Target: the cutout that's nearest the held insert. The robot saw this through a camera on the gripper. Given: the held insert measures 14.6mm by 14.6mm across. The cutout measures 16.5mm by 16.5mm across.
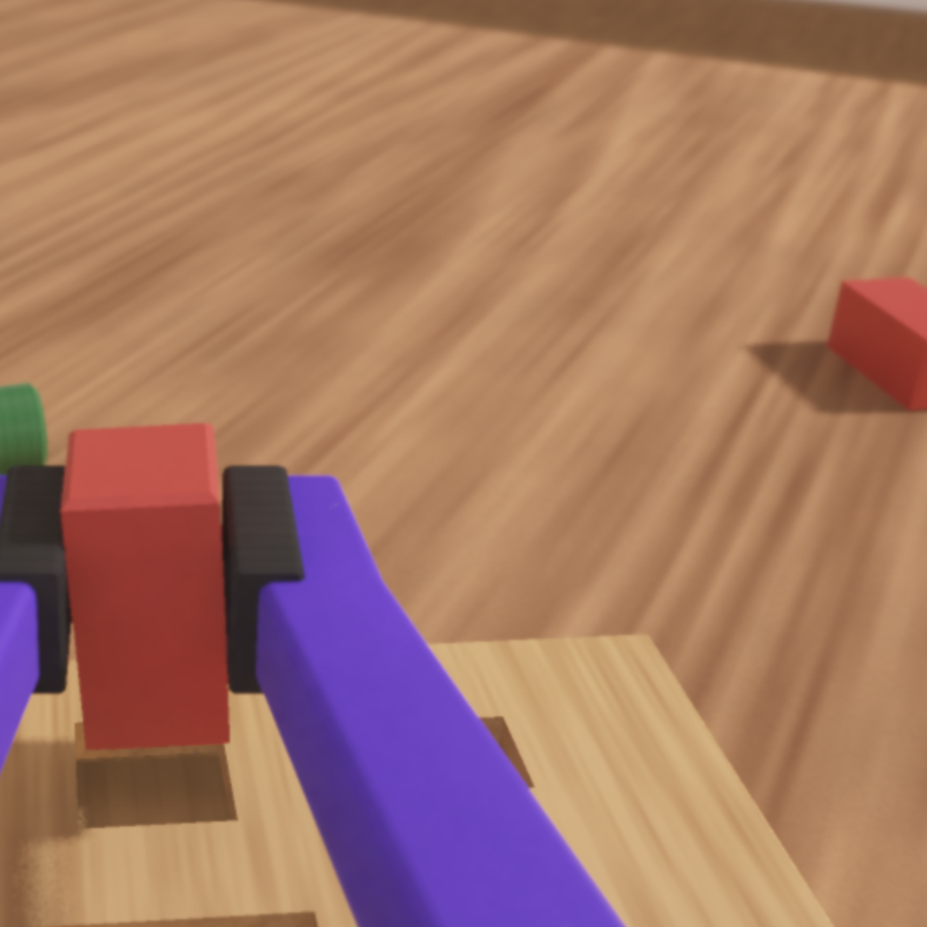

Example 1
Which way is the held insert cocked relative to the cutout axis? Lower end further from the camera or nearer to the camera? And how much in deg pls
further, 1°
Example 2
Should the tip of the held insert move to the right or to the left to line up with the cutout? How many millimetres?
left, 0.6 mm
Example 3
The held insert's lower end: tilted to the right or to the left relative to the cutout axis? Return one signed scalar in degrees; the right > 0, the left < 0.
+3
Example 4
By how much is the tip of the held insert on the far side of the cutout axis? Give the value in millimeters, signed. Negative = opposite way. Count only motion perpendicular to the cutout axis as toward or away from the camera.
-0.6
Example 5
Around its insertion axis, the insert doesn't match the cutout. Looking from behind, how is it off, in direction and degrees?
Clockwise by 4°
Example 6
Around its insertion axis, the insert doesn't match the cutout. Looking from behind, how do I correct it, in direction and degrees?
Counter-clockwise by 4°
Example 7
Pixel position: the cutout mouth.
(152, 769)
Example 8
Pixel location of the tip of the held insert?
(157, 704)
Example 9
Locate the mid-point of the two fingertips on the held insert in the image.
(147, 524)
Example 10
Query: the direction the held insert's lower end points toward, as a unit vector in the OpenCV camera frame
[0.06, 0.89, 0.45]
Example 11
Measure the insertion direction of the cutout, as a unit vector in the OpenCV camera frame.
[0.00, 0.90, 0.44]
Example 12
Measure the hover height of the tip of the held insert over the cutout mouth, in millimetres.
9.3 mm
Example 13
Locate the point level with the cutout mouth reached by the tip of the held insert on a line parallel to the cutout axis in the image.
(157, 773)
